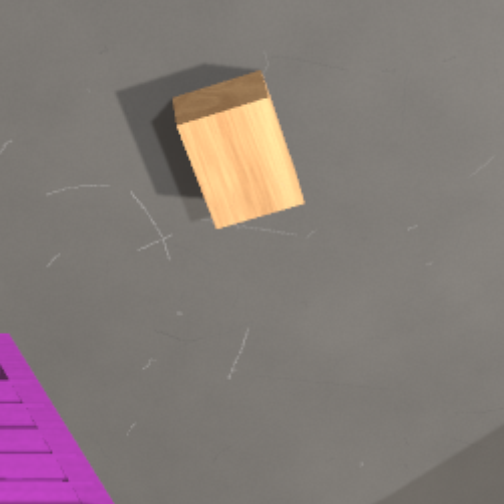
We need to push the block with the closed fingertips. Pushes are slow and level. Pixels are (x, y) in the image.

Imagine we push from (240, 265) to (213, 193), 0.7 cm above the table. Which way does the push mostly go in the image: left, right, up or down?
up

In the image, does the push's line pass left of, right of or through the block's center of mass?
Left of it

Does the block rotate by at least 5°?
Yes
